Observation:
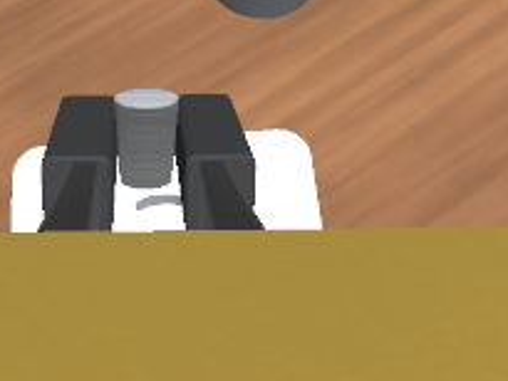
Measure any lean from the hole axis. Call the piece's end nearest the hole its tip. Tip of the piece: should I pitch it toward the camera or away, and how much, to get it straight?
Toward, 2°
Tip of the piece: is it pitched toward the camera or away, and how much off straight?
Away, 2°
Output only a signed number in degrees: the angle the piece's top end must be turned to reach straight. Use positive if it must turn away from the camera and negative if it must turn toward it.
2
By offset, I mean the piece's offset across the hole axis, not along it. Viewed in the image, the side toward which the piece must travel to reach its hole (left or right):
Right
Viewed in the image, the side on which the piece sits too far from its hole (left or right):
Left
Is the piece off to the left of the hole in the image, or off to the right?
It's off to the left.
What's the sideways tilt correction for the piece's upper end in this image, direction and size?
Left, 3°
